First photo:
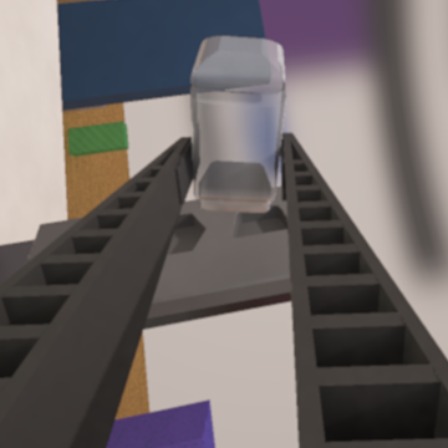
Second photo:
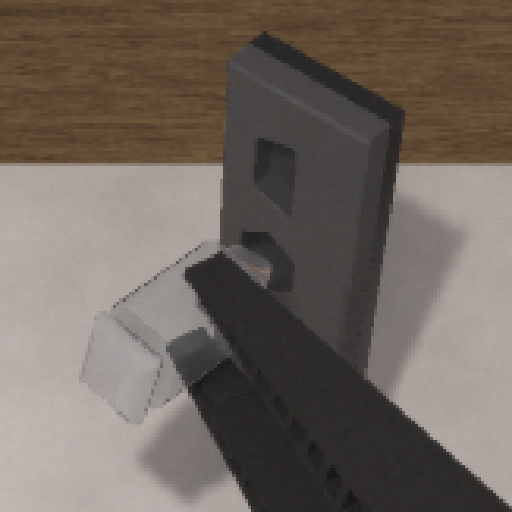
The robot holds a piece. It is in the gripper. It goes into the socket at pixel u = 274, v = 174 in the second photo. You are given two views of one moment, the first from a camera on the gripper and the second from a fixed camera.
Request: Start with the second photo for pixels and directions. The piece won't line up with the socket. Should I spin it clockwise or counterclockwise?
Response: Spin it 9° counterclockwise.

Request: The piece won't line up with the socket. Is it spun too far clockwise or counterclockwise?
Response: It's spun 9° too far clockwise.

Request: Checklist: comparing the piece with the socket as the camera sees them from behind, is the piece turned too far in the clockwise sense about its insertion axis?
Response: Yes

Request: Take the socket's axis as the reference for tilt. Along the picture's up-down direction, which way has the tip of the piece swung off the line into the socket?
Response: Downward

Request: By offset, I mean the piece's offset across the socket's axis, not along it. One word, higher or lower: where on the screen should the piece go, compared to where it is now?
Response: higher

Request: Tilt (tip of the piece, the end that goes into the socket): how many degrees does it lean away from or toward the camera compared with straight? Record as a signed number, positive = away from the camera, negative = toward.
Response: 6°

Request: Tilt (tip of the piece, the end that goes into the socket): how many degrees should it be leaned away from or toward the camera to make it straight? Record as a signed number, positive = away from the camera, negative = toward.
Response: -6°

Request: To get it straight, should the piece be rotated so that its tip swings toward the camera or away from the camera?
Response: Toward the camera
